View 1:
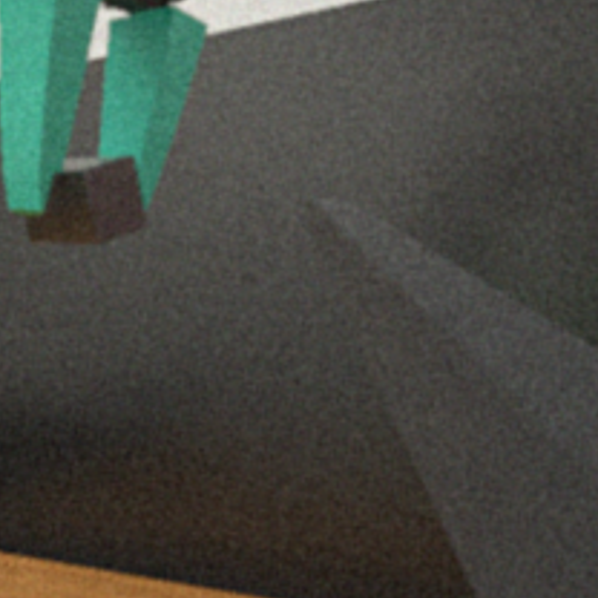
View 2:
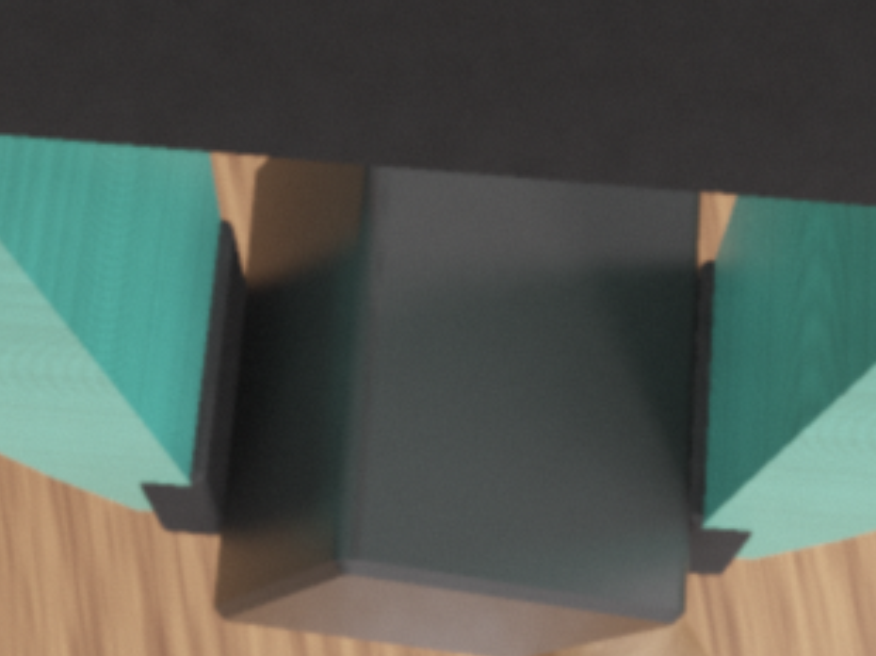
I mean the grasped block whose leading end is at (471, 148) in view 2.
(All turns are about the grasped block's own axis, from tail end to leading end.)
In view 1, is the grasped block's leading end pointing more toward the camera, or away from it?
toward
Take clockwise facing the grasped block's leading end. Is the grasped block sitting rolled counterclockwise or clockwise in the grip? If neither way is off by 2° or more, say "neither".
counterclockwise
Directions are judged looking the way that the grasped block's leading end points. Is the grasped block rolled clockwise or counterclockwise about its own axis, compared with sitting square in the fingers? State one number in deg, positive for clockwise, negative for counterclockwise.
25
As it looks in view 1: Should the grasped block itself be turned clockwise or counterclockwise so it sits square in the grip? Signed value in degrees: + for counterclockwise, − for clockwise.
-25
